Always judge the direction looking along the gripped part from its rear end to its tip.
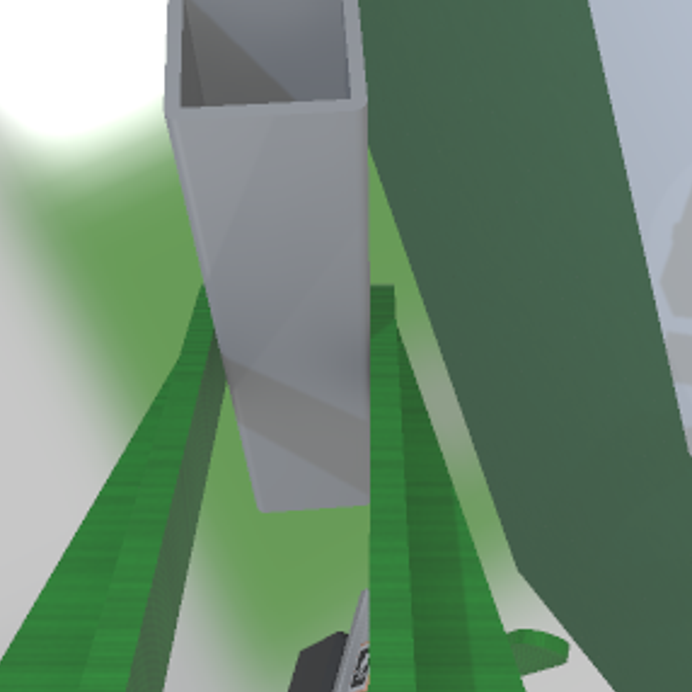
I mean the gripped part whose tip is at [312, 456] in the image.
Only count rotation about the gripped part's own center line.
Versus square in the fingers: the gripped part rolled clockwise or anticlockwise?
Anticlockwise

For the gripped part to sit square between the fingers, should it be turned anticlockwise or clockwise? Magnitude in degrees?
Clockwise, 4.3 degrees
